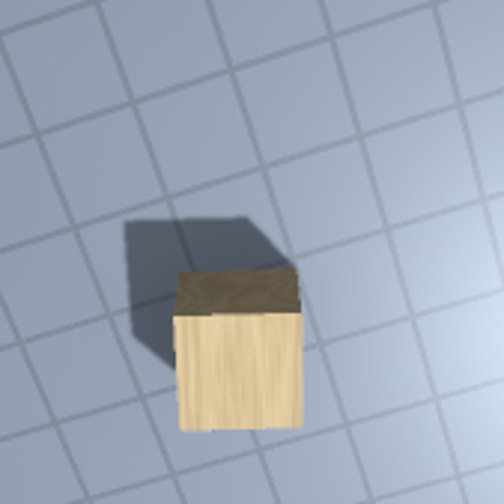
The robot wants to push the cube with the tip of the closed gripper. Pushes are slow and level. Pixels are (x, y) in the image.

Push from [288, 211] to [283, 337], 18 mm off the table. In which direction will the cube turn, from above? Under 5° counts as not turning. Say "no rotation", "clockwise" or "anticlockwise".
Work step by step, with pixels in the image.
In the image, it goes mostly down.
The center of mass is at [239, 348]. Projected to the push's height, it's at [239, 354].
The push's line passes right of the center of mass.
Pushing down, right of the center of mass, turns it clockwise.
Answer: clockwise
